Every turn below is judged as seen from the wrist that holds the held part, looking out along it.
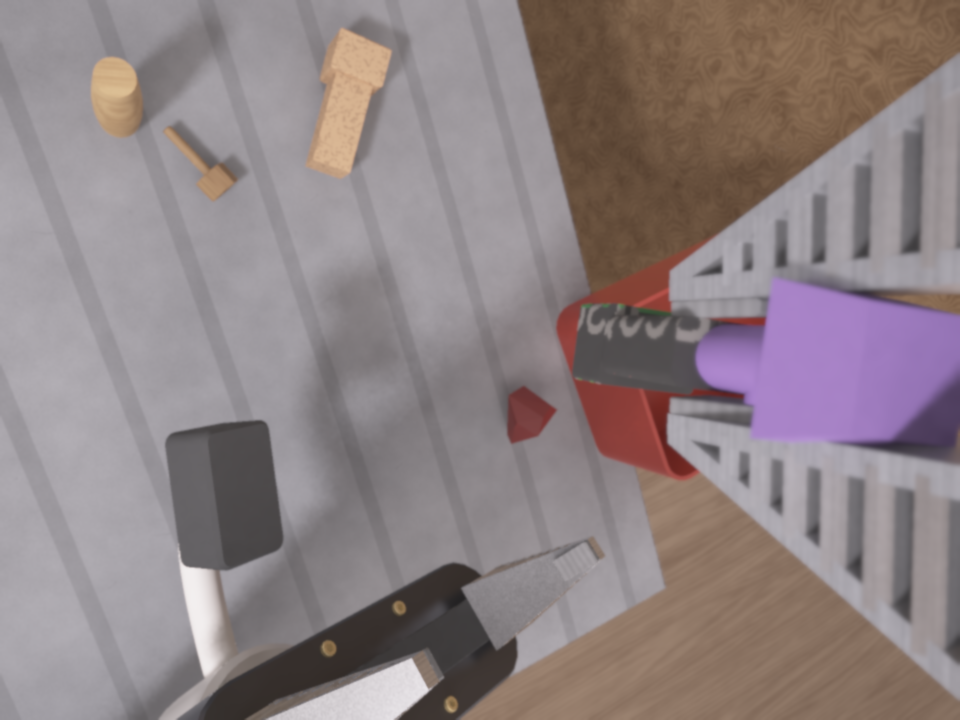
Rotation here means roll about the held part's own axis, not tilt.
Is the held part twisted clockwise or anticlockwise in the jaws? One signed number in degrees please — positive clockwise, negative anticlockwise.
7
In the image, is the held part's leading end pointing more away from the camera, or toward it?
away
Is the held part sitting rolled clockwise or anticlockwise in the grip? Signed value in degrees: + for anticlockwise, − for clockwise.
-7
